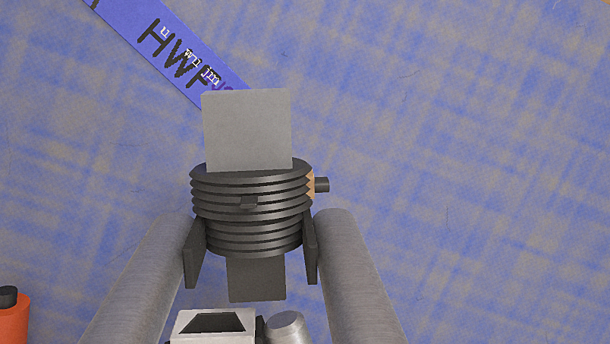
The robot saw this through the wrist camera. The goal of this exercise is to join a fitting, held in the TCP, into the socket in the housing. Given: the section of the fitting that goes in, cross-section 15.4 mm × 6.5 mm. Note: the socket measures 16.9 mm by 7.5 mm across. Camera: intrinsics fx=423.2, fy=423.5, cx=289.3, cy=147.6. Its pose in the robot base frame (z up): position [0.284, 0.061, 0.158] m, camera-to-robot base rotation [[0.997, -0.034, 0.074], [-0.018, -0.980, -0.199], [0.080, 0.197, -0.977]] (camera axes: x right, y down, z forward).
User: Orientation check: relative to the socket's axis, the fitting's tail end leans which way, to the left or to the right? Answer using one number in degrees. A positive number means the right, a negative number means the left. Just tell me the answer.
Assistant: -1

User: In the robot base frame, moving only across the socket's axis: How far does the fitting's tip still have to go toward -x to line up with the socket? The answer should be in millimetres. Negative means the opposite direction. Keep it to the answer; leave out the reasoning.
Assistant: 12.4

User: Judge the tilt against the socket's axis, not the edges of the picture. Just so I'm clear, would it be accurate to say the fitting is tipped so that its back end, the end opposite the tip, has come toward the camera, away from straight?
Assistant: No

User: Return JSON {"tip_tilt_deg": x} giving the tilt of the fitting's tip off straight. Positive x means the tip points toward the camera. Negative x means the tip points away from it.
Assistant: {"tip_tilt_deg": 2}

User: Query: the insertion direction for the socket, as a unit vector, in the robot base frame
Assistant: [0.00, -1.00, -0.08]

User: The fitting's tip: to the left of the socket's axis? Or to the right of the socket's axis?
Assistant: right

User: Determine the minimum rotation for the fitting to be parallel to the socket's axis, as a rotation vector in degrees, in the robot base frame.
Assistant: [2, 0, -1]

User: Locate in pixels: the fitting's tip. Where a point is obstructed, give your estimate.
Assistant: (258, 294)

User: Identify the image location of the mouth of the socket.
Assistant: (214, 322)

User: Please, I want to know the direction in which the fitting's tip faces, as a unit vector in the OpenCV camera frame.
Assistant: [0.03, 0.97, 0.25]

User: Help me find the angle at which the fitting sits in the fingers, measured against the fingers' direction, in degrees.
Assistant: 91

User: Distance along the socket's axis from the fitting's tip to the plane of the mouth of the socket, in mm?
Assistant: 8.0 mm

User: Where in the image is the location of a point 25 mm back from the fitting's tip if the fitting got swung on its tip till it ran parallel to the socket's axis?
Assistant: (255, 211)
